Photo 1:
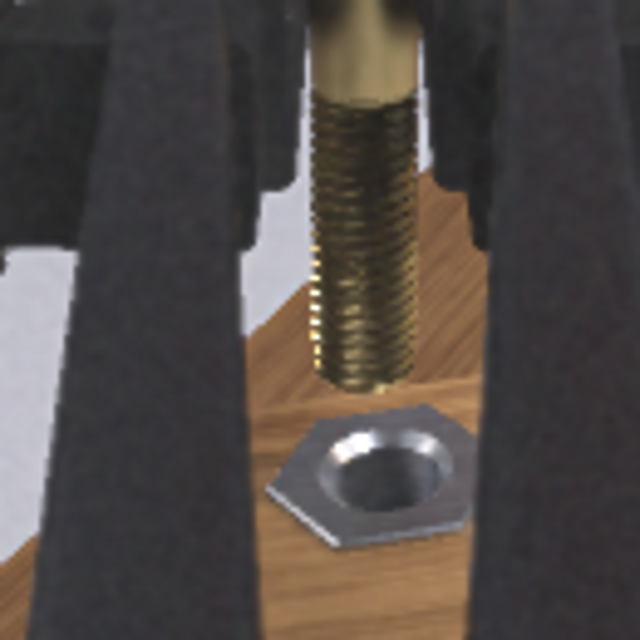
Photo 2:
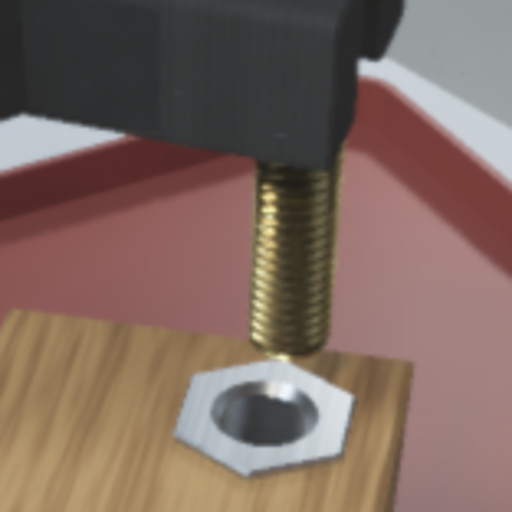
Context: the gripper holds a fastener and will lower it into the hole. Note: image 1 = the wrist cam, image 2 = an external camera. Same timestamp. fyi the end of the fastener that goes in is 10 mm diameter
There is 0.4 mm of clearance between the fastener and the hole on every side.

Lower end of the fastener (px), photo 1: (364, 368)
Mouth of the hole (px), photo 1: (385, 469)
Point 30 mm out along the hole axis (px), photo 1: (355, 210)
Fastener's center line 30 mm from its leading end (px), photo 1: (364, 90)
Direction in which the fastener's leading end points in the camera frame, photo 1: [0.00, 0.95, 0.32]
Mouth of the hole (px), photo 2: (264, 413)
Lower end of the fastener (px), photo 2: (288, 336)
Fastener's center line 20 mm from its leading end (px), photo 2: (297, 199)
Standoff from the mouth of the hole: 11.2 mm
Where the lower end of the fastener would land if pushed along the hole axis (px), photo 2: (282, 411)
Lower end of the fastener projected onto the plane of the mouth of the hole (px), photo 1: (375, 458)

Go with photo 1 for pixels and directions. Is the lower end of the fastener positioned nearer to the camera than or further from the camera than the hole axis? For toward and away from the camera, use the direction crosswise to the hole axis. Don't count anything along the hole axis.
Further

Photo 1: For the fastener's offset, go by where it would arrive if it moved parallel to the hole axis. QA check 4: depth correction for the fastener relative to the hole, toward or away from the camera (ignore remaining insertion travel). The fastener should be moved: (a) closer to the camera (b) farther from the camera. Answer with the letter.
a

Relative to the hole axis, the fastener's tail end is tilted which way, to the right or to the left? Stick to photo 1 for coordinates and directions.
Right

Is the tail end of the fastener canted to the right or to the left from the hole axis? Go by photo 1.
Right

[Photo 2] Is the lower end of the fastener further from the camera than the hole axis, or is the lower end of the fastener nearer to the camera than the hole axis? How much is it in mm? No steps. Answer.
Further, 0.5 mm
